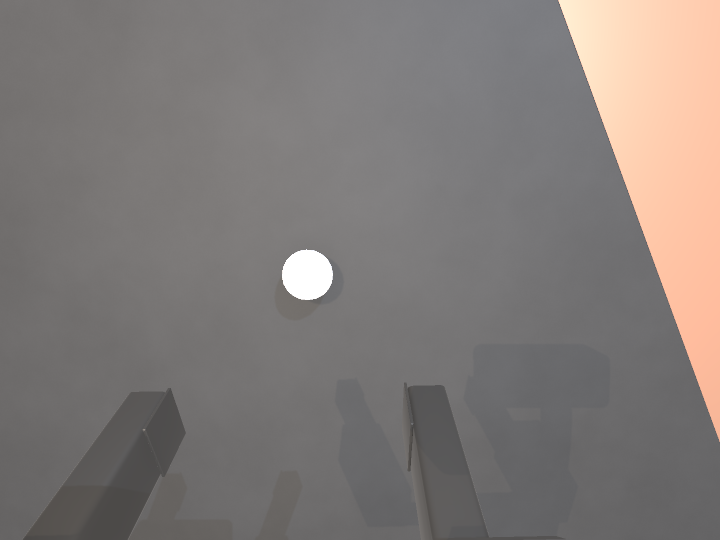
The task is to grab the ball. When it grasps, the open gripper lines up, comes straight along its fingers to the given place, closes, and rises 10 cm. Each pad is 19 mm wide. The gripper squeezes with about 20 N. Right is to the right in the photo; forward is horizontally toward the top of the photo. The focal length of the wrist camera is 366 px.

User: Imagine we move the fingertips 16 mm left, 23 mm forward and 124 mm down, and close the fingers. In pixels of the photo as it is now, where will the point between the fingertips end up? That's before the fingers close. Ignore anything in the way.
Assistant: (300, 275)

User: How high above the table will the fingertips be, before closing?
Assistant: 20 mm

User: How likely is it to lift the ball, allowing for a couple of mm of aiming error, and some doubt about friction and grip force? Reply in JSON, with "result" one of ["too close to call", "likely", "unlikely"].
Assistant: {"result": "likely"}
